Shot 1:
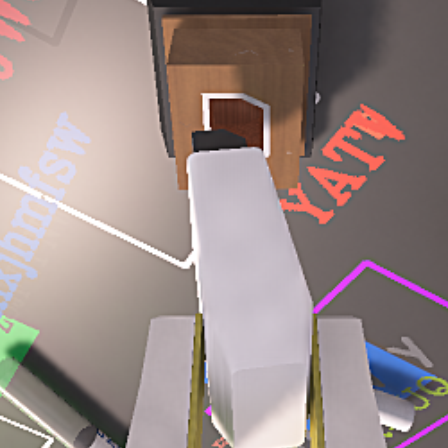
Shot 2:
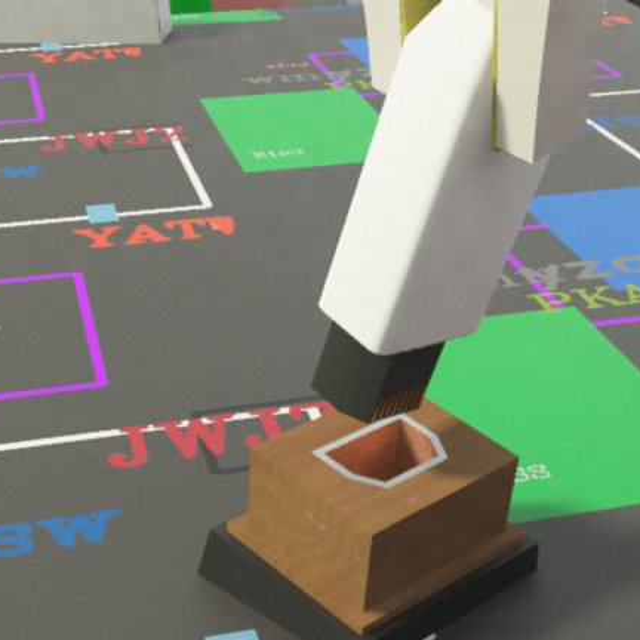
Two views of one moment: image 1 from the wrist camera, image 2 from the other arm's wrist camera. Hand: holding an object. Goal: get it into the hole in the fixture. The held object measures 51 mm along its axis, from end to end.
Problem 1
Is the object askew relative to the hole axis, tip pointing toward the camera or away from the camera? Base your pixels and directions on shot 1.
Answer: away
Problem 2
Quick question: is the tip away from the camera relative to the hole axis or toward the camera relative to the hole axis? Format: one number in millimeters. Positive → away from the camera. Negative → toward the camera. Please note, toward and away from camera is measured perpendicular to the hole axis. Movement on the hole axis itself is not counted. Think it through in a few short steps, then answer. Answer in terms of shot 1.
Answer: Shot 1: tip at (219, 164), hole at (236, 131)
Shot 2: tip at (370, 397), hole at (387, 452)
Let g be the gap along the axis, d the offset away from shot 1's camera, and s the offset to the right in shot 1
s ≈ -2.7 mm
In shot 1 it looks 5.6 mm out along the axis: 0.6 g + 0.8 d + 0.02 s = 5.6
In shot 2 it looks 6.6 mm out along the axis: 0.82 g - 0.4 d - 0.41 s = 6.6
Solving: g = 7.4 mm, d = 1.5 mm
Answer: 1.5
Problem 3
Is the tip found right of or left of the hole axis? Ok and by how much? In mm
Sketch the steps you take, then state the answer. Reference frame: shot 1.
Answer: Tip at (219, 164), hole at (236, 131)
Gap along the axis ≈ 7.4 mm
Pushed straight in, it lands at (221, 137)
Its miss has a component of 15.2 px left
Scale that way ≈ 5.65 px/mm
Offset = 15.2 / 5.65 = 2.7 mm
Answer: left, 2.7 mm
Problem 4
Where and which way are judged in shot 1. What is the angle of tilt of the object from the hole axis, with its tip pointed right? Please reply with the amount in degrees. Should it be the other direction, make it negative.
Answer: -8
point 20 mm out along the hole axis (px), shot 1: (234, 209)
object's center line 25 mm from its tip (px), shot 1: (238, 255)
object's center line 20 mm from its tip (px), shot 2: (421, 261)
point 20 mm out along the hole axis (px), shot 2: (403, 316)
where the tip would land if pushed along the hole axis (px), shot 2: (365, 445)
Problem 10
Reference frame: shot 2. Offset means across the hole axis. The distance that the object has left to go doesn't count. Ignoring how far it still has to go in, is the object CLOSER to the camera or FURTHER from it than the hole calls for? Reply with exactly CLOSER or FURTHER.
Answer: FURTHER
